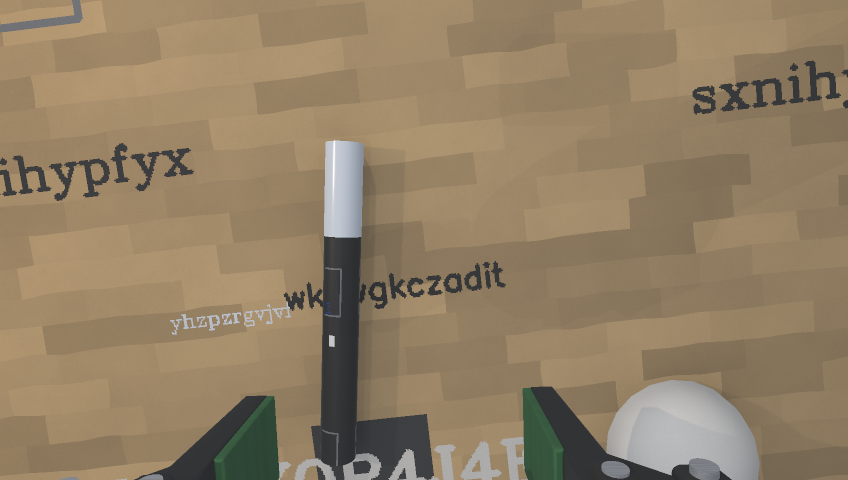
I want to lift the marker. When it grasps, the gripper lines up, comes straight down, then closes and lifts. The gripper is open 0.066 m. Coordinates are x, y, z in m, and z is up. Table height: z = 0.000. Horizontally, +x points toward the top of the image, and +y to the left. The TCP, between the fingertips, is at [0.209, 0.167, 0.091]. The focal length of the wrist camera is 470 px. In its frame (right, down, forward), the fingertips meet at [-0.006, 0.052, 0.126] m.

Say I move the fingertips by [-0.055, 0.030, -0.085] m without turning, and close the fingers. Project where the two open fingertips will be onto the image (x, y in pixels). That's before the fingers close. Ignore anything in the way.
[273, 459] and [417, 455]

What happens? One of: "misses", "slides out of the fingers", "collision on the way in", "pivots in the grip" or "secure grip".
secure grip

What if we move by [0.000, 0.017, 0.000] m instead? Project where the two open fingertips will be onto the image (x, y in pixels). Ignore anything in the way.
[214, 436] and [459, 428]

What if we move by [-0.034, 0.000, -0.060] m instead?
[327, 445] and [491, 440]

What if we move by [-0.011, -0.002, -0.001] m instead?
[288, 471] and [530, 464]

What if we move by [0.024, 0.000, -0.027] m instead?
[302, 322] and [507, 315]

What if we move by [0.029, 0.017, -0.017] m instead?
[235, 316] and [455, 309]
